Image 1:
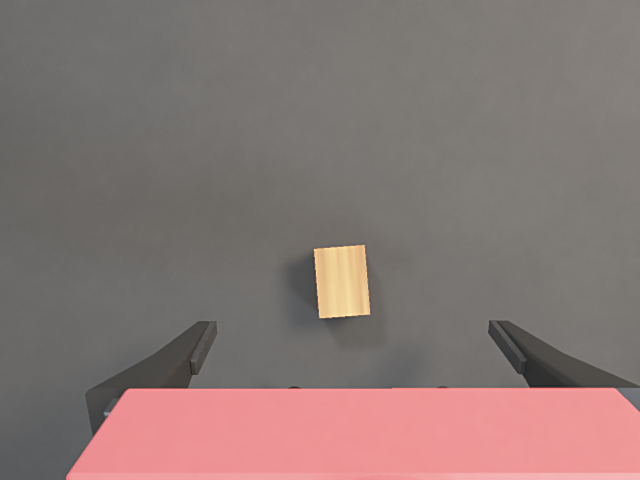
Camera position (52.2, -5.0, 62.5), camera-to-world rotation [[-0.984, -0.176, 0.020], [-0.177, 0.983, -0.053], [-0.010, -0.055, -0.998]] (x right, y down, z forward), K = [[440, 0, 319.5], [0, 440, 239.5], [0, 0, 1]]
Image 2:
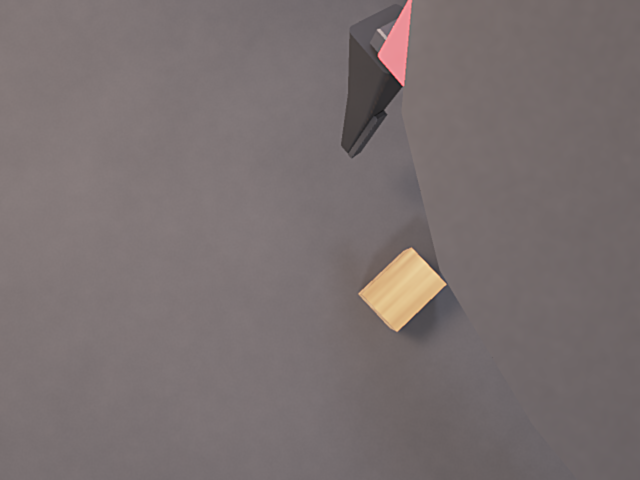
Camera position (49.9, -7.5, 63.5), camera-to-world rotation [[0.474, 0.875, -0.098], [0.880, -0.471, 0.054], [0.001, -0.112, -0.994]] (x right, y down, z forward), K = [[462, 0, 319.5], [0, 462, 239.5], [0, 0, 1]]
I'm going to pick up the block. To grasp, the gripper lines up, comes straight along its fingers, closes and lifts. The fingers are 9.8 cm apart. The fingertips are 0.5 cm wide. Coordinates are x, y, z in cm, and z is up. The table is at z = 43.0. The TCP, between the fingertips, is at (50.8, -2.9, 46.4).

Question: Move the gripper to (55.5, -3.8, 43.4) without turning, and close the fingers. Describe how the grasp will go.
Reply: A finger hits the block on the way in.

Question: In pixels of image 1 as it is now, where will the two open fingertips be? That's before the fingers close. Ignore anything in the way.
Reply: (133, 278) and (358, 278)
